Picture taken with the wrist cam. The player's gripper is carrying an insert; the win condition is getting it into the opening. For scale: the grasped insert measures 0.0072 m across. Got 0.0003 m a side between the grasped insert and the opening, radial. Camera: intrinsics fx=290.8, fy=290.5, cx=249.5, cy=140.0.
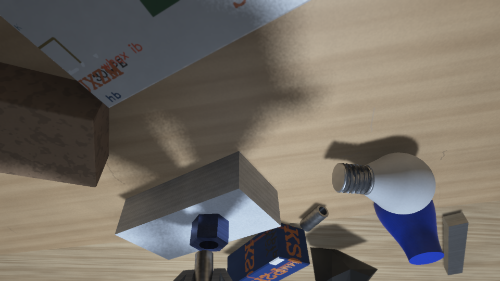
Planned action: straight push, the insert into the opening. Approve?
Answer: Not yet. Swing the insert's rear end 3 deg left and 4 deg farther from the camera, pivoting on its tip. Move the insert 1.6 mm right and 1.4 mm closer to the camera. Then slide it straight in.
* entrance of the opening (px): (208, 245)
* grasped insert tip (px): (204, 254)
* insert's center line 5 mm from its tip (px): (203, 266)
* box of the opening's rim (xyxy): [199, 240, 218, 249]
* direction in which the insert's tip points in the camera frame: [-0.09, -0.67, 0.73]
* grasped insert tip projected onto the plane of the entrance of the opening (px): (204, 246)
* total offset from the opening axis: 2.1 mm
